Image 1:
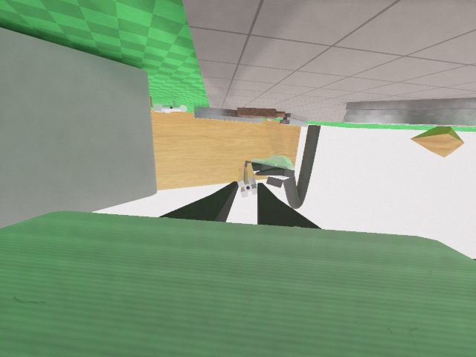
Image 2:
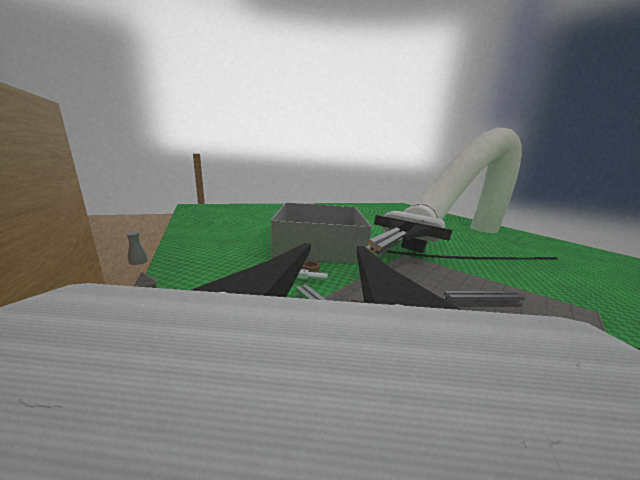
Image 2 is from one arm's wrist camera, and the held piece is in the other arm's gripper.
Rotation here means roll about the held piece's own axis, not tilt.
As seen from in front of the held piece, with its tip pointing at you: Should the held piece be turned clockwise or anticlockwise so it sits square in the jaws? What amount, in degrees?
18° anticlockwise
